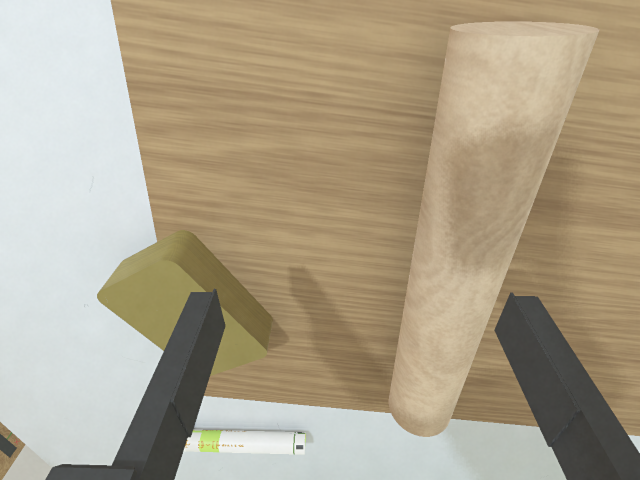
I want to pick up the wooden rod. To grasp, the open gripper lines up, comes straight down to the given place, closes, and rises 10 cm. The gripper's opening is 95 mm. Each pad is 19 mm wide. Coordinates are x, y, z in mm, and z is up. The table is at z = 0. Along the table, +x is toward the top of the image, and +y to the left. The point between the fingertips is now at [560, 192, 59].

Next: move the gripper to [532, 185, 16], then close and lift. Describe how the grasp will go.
A finger hits the wooden rod on the way in.

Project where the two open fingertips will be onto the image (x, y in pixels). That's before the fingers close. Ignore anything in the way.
[268, 281] and [464, 283]
